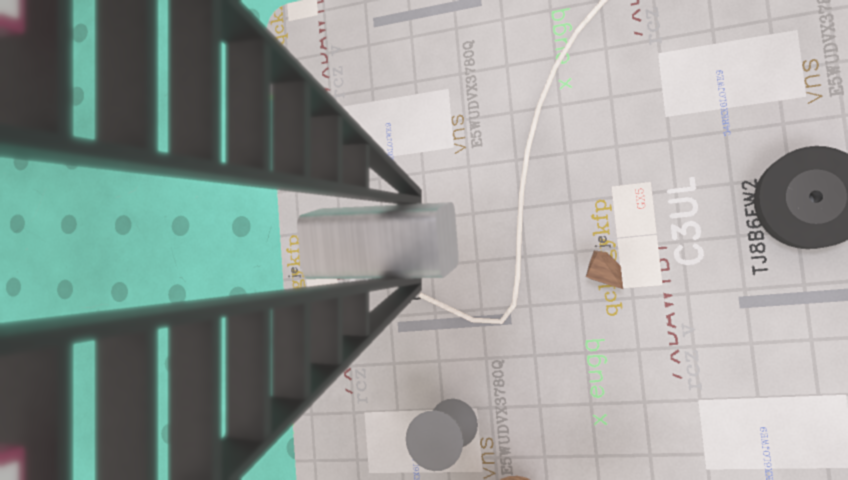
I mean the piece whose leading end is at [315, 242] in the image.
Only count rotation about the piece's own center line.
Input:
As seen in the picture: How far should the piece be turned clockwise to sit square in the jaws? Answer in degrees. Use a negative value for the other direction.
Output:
11
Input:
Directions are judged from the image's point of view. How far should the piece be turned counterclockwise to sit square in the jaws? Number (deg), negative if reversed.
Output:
-11
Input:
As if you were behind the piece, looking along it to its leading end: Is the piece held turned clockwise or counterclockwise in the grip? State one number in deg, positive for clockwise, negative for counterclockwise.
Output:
-11
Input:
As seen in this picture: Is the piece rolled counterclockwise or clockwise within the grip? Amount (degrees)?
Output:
counterclockwise, 11°
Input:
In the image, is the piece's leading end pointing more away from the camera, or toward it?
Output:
away
